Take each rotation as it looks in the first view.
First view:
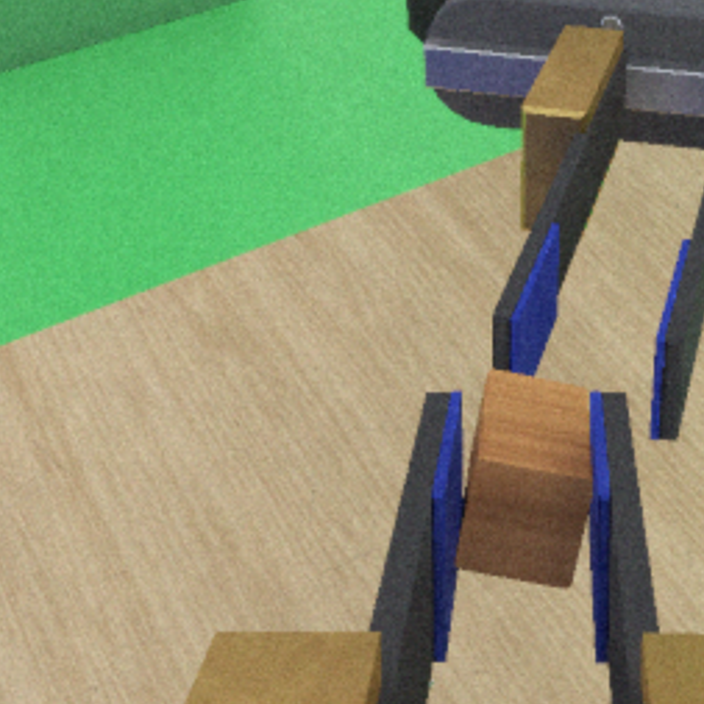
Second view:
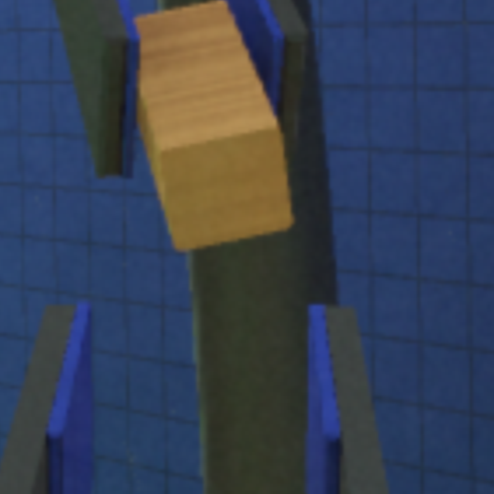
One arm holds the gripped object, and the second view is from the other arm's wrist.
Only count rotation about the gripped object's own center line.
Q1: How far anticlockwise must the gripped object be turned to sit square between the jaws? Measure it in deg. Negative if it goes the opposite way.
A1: 11
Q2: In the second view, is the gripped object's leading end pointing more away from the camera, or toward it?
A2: Toward
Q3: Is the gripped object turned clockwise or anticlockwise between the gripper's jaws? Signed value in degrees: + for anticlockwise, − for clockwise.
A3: -11
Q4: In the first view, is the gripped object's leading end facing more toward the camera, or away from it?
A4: Away
